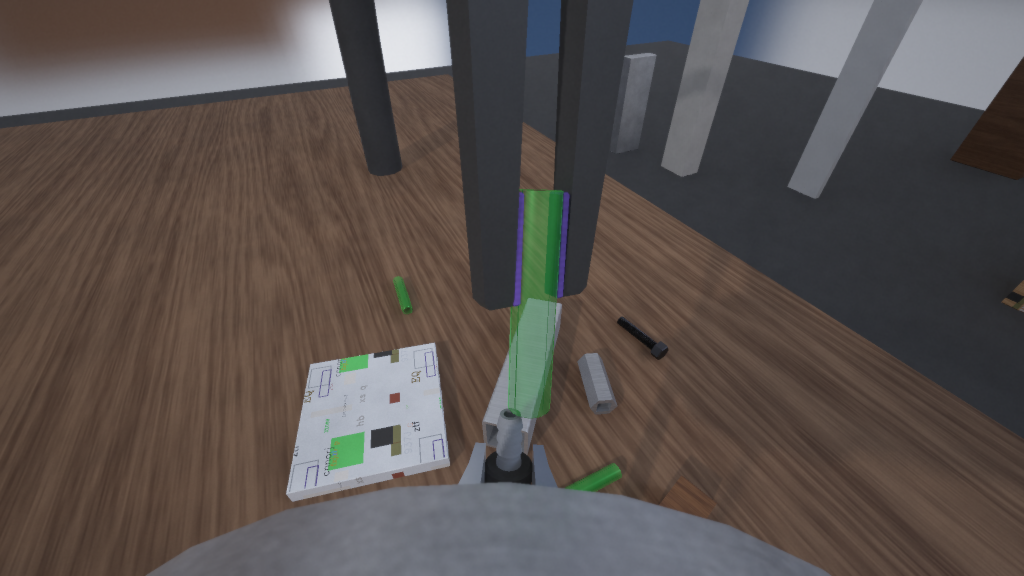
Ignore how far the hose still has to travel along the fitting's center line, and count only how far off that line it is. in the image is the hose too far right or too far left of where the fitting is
too far right
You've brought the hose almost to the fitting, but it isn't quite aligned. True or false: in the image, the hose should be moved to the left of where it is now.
True
